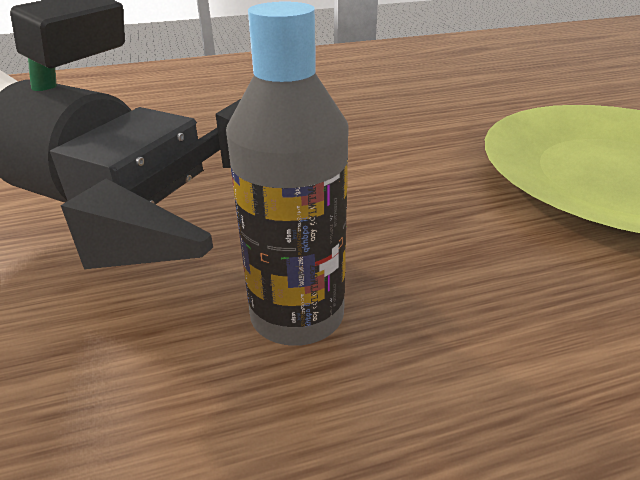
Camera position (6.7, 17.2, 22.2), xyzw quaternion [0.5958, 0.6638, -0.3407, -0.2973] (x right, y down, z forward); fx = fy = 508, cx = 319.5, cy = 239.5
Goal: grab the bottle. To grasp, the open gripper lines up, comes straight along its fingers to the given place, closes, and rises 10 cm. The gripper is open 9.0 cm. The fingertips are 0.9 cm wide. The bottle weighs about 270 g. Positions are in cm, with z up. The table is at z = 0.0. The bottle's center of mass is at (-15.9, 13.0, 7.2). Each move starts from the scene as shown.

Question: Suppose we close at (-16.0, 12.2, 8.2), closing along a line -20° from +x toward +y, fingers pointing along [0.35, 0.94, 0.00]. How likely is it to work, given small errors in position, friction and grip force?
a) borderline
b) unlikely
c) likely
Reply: c

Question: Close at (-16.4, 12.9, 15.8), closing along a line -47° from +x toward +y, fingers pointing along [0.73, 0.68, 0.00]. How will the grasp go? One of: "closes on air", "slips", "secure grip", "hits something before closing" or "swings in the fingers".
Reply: secure grip

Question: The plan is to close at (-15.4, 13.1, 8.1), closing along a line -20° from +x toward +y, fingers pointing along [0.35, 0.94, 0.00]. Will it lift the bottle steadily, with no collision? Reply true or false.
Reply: true

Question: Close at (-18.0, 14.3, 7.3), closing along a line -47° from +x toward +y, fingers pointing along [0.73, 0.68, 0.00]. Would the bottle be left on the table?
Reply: Yes.

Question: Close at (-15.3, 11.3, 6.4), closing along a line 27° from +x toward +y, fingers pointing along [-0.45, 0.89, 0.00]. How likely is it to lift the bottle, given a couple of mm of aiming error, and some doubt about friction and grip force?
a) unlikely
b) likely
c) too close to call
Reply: c
